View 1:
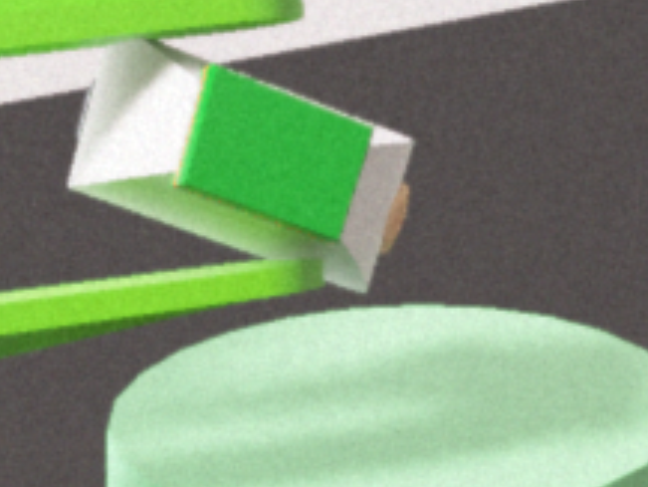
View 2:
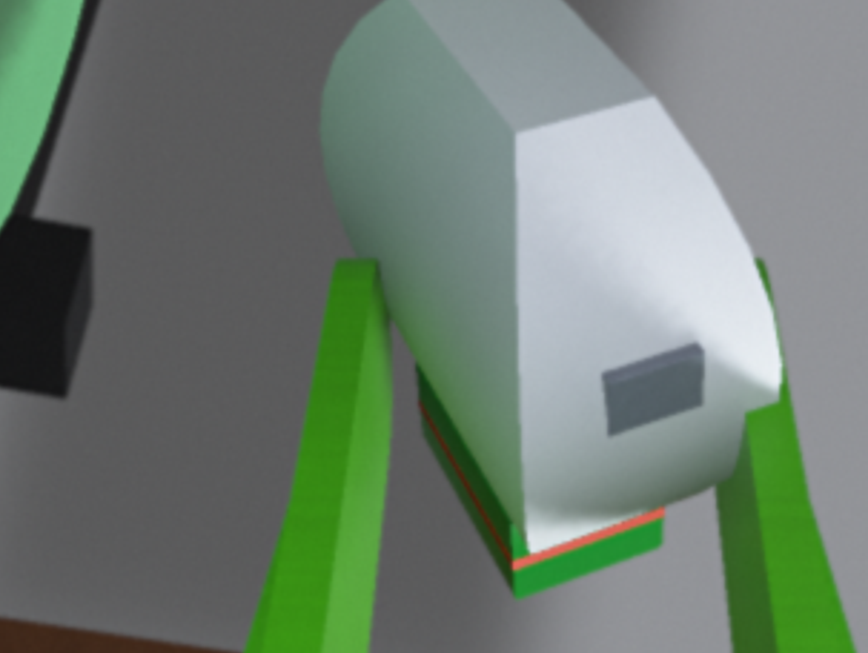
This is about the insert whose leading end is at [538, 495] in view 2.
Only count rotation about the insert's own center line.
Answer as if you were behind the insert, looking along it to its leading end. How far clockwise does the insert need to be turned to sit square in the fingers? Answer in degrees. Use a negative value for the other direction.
24.4
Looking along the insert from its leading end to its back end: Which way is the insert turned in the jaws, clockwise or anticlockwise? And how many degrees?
clockwise, 24.4 degrees
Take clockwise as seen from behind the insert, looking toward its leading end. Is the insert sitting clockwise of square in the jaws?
no
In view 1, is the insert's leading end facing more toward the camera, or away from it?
toward
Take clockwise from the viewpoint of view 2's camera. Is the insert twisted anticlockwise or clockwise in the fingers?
anticlockwise
